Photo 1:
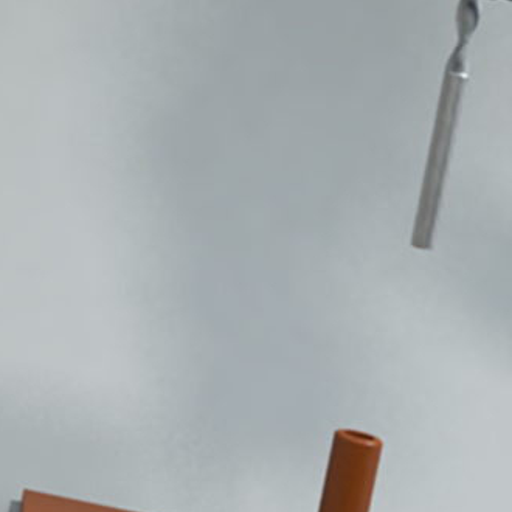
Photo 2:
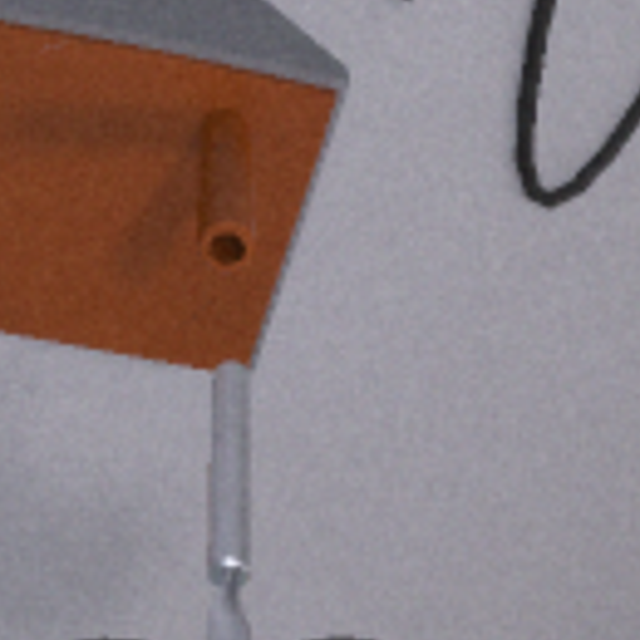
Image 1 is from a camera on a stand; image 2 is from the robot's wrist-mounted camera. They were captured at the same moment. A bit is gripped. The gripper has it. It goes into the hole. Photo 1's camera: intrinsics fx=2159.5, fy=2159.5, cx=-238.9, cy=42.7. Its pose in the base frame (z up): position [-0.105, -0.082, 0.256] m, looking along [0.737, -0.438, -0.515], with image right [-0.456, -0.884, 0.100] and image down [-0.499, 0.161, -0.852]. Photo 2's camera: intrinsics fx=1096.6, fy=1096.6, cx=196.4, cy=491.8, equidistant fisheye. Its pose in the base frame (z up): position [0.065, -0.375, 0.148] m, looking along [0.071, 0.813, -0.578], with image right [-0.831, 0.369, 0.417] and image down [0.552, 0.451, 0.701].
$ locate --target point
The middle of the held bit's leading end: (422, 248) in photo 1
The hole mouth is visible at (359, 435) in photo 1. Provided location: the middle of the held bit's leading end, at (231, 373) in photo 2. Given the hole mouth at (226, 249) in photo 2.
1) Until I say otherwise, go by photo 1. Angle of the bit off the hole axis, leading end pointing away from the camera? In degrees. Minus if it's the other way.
-0.8
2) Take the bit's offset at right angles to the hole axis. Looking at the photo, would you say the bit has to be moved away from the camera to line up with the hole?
No
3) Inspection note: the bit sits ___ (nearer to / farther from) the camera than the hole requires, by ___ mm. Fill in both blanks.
Farther from, 1 mm
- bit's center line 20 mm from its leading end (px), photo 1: (449, 110)
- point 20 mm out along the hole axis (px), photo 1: (386, 300)
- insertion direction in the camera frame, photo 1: [-0.17, 0.98, 0.09]
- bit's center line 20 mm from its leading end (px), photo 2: (229, 527)
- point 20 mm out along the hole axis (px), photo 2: (228, 351)
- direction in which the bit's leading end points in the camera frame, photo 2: [0.03, -0.70, 0.72]
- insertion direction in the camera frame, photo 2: [0.01, -0.70, 0.72]
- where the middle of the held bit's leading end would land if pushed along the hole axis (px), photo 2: (228, 223)
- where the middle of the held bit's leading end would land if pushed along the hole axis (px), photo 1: (382, 439)
